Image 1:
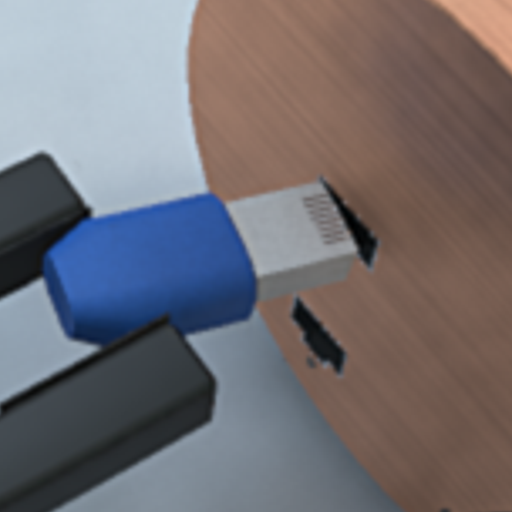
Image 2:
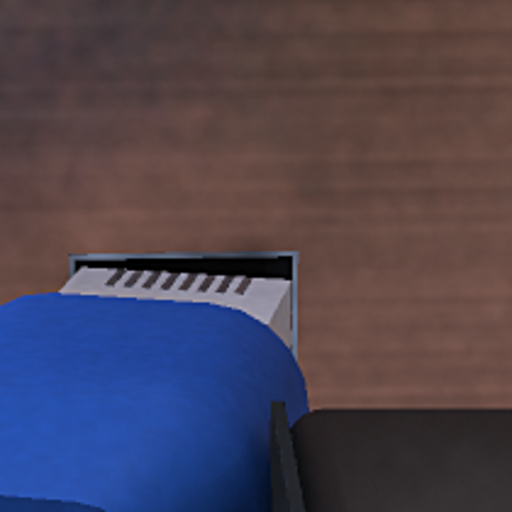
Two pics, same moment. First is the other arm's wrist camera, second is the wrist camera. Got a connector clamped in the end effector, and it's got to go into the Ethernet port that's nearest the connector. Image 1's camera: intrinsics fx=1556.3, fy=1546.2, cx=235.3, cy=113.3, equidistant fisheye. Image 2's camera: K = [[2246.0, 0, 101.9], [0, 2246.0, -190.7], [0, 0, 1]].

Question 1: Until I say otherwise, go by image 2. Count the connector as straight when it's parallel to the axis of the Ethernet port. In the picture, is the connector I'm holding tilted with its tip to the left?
No
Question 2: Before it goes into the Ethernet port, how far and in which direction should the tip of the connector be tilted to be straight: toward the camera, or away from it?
9° toward the camera
